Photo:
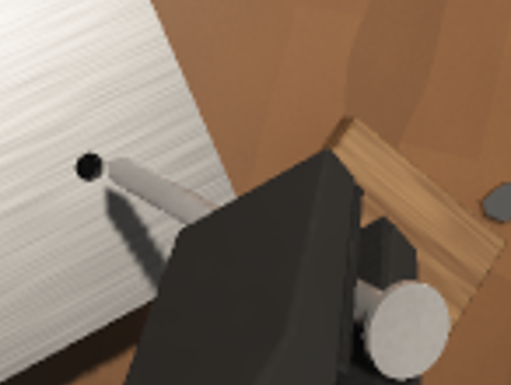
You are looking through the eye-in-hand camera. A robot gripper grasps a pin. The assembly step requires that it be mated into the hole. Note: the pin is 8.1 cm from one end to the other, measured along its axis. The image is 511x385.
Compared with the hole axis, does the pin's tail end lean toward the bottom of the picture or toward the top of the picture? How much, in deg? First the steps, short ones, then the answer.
Tip at (108, 163)
50 mm back along its center line: (260, 247)
If it were straight, that would be at (189, 170)
The difference has a component of 79.6 px toward the bottom of the picture
At about 9.79 px/mm, that's 79.6 / 9.79 = 8.1 mm
Its tail end leans asin(8.1 / 50) = 9° that way, so its tip points toward the top of the picture
So: Down, 9°
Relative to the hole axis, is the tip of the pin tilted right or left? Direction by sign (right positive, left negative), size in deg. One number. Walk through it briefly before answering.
Tip at (108, 163)
50 mm back along its center line: (260, 247)
If it were straight, that would be at (189, 170)
The difference has a component of 76.5 px right
At about 9.31 px/mm, that's 76.5 / 9.31 = 8.2 mm
Its tail end leans asin(8.2 / 50) = 9° that way, so its tip points left
So: -9
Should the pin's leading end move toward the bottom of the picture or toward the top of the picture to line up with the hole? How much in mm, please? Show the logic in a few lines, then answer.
Tip at (108, 163), hole at (89, 167)
Gap along the axis ≈ 12.3 mm
Pushed straight in, it lands at (94, 162)
Its miss has a component of 4.8 px toward the top of the picture
Scale that way ≈ 6.96 px/mm
Offset = 4.8 / 6.96 = 0.7 mm
So: Down, 0.7 mm
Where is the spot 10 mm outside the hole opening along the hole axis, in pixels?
(100, 168)
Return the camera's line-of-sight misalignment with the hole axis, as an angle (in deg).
9°
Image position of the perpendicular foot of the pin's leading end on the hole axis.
(103, 168)
